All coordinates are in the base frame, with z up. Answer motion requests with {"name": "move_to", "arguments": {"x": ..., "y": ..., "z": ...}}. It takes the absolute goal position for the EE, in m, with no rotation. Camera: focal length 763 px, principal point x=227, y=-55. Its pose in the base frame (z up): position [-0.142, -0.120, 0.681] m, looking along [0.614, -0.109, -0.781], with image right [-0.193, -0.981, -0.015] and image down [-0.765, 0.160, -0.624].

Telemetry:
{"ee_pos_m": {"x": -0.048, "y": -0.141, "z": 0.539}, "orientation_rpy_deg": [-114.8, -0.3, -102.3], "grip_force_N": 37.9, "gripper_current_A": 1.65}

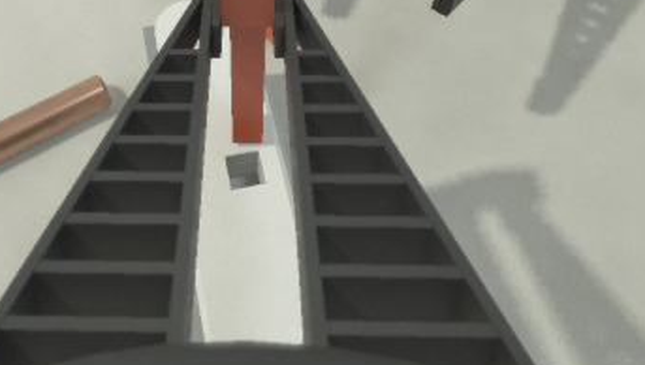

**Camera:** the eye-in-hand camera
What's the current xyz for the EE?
{"x": -0.048, "y": -0.141, "z": 0.539}
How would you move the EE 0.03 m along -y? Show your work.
Now at {"x": -0.048, "y": -0.141, "z": 0.539}
Move by {"x": 0.000, "y": -0.030, "z": 0.000}
x: -0.048 + 0.000 = -0.048
y: -0.141 - 0.030 = -0.171
z: 0.539 + 0.000 = 0.539
=> {"name": "move_to", "arguments": {"x": -0.048, "y": -0.171, "z": 0.539}}
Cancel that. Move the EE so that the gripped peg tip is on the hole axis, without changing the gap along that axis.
{"name": "move_to", "arguments": {"x": -0.058, "y": -0.138, "z": 0.539}}
